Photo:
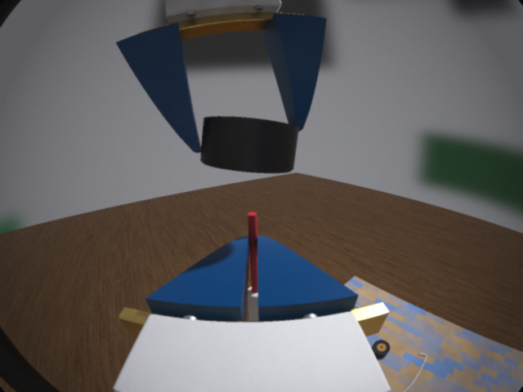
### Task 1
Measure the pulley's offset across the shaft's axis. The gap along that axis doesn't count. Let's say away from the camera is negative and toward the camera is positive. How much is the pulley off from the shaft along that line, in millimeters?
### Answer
+3.5 mm
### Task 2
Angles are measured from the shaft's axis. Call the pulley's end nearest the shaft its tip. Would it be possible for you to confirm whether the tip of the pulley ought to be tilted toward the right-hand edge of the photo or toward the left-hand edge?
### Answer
It ought to be tilted toward the right-hand edge.
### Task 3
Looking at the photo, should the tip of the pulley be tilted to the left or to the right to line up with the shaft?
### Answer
To the right.
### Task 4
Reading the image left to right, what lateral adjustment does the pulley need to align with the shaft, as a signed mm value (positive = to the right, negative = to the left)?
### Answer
+1.8 mm
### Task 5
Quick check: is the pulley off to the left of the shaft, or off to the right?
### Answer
It's off to the left.
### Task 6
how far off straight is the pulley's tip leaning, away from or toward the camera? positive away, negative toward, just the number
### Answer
-2°
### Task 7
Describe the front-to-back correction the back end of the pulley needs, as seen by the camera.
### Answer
Leaning toward the camera
